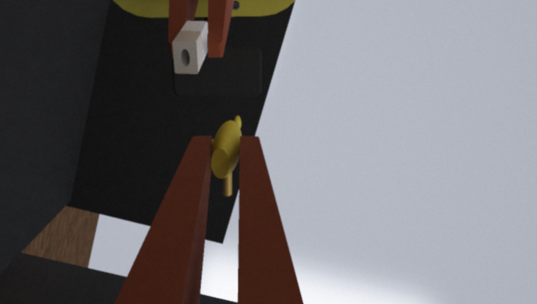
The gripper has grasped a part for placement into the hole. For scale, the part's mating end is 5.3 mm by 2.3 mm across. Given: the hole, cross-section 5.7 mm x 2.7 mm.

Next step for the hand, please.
Swing the part's tail end 6° to the right and 6° away from the viewer, pivoting on its tip. Shift the part 22.4 mm to the left and 13.4 mm toward the viewer. Then slide it straight in.
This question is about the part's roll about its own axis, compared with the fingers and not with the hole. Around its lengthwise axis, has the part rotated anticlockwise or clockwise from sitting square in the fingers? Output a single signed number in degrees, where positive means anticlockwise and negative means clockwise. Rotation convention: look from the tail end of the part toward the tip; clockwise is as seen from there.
0
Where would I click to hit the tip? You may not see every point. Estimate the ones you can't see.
(237, 122)
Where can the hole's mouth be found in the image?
(185, 57)
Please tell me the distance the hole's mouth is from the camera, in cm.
14.2 cm
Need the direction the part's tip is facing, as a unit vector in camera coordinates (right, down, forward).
[0.11, -0.39, 0.91]
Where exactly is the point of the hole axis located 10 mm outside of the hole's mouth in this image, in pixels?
(179, 69)
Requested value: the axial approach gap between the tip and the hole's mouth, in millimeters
4.9 mm
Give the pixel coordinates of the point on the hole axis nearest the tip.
(182, 63)
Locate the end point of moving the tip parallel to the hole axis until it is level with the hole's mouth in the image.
(239, 116)
